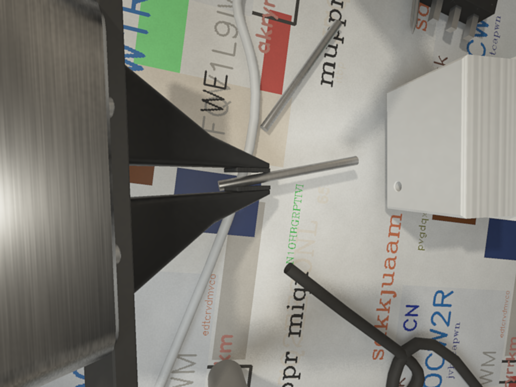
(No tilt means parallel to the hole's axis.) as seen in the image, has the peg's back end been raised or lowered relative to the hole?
it's been lowered.

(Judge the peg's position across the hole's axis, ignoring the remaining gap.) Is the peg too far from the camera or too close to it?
Too far from the camera, by 2 mm.

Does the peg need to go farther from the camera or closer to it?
Closer to the camera, by 2 mm.

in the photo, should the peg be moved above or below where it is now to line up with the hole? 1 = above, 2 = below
2

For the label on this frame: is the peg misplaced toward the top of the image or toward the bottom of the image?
Top

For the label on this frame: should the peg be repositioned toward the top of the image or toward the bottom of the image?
Bottom
